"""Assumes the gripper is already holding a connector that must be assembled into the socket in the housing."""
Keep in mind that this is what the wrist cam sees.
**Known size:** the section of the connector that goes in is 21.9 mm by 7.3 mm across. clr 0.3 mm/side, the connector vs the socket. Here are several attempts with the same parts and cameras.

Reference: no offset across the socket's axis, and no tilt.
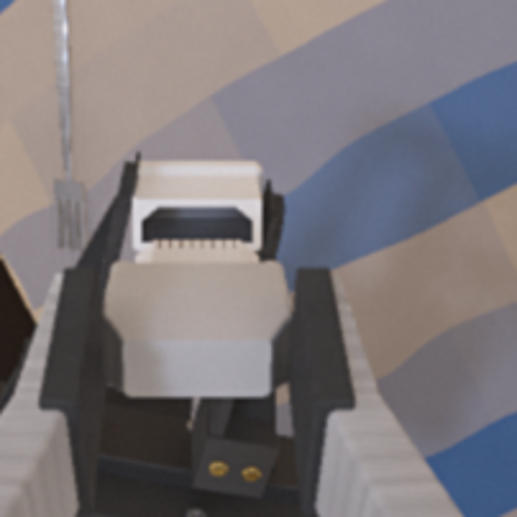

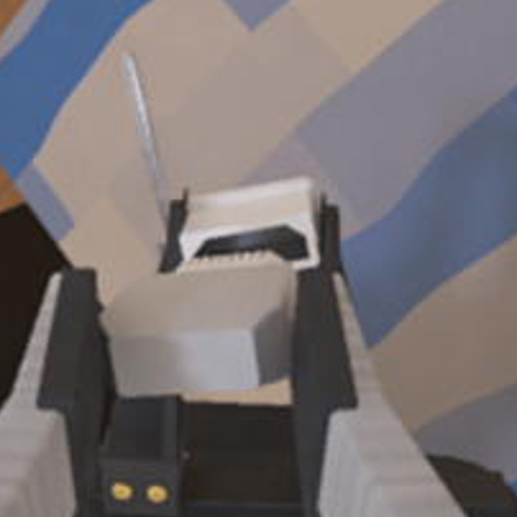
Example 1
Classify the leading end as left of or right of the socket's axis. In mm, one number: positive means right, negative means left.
-2.8

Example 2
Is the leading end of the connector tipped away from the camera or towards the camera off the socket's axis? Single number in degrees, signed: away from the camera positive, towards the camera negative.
1

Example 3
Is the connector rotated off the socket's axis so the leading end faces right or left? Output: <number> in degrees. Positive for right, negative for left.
6

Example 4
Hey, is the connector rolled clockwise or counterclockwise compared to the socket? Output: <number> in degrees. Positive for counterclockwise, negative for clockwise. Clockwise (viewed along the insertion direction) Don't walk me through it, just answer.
-3

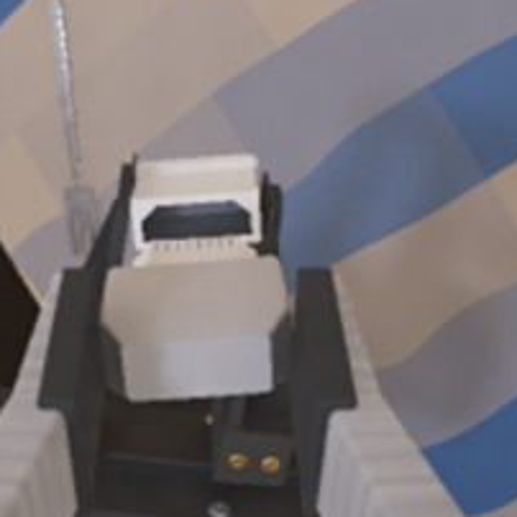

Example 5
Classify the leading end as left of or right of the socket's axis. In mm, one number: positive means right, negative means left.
-0.3

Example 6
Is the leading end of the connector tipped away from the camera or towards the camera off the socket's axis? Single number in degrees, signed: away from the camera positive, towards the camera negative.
0

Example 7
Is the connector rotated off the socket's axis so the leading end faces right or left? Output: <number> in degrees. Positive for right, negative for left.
0

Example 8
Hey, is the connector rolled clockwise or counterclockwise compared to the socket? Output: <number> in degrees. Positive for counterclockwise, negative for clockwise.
0
